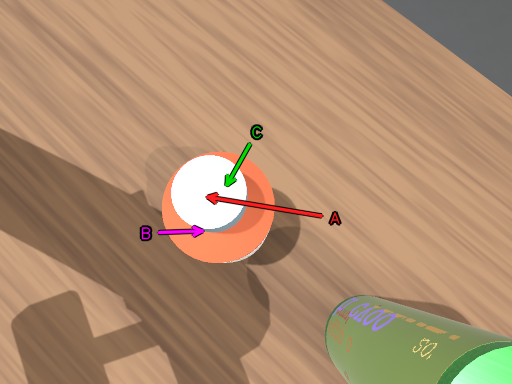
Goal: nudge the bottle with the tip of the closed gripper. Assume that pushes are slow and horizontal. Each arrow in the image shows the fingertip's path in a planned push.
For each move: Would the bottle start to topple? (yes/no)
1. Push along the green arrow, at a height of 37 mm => no
